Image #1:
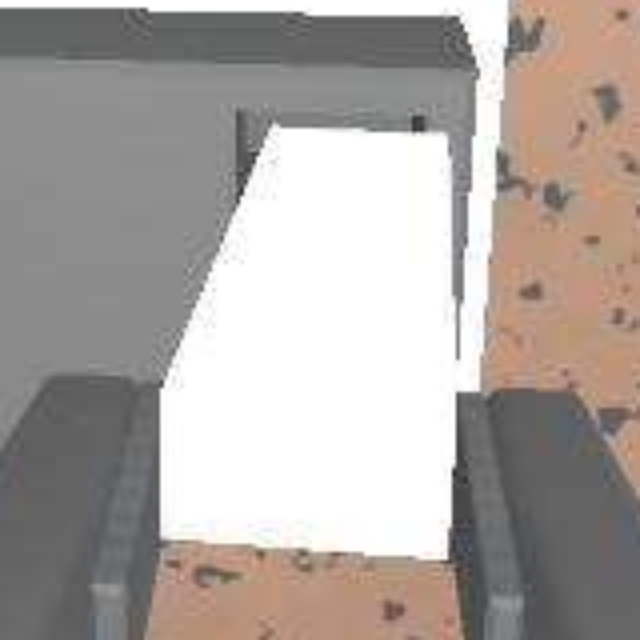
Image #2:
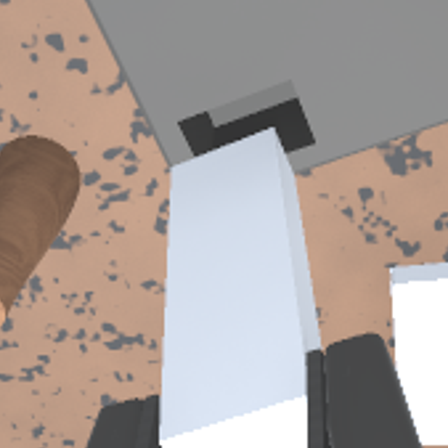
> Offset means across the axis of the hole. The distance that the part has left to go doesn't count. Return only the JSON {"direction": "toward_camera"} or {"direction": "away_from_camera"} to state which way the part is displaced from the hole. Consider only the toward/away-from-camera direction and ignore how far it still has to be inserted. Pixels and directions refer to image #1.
{"direction": "toward_camera"}
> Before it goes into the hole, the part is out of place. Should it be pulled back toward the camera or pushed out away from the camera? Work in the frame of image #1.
Pushed out
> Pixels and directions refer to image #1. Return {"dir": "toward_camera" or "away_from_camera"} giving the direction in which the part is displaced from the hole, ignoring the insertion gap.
{"dir": "toward_camera"}
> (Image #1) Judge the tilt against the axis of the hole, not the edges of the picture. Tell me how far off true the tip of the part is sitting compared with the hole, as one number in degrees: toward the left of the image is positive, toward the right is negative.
-4°
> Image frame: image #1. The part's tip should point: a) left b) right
a
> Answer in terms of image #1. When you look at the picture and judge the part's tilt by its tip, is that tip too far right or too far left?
The tip is too far right.
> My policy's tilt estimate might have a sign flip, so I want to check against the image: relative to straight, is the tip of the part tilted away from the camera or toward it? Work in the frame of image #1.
The tip is tilted away from the camera.
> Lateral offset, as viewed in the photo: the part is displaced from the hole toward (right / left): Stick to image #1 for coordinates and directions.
Right
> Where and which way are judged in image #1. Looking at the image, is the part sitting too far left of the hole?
No
